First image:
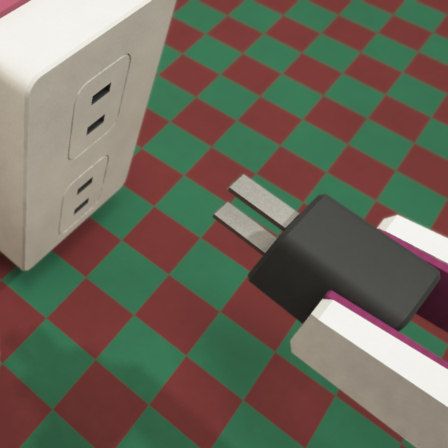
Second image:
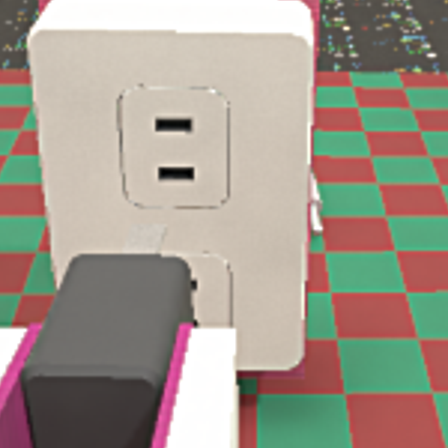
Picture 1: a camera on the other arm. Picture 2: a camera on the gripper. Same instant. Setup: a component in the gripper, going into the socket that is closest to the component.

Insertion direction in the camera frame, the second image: [-0.02, -0.49, 0.87]
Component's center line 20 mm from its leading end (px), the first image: [290, 242]
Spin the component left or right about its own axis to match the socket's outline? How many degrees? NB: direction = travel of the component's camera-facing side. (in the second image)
Right, 2°
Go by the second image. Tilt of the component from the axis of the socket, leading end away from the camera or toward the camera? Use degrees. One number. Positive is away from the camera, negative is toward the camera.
-1
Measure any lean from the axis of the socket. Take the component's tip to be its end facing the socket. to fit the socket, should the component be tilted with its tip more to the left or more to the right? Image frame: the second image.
left
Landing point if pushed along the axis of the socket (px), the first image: [98, 109]
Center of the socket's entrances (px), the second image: [175, 149]
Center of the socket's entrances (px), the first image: [98, 109]
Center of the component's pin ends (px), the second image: [151, 255]
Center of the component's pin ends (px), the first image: [226, 195]
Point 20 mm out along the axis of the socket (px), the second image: [166, 191]
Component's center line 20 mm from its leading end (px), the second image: [132, 318]
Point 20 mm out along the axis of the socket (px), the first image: [151, 145]
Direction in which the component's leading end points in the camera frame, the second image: [0.03, -0.49, 0.87]
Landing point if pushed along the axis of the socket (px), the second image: [174, 149]
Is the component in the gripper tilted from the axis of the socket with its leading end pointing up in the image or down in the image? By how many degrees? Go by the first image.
Up, 2°
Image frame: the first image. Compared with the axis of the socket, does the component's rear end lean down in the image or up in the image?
Down
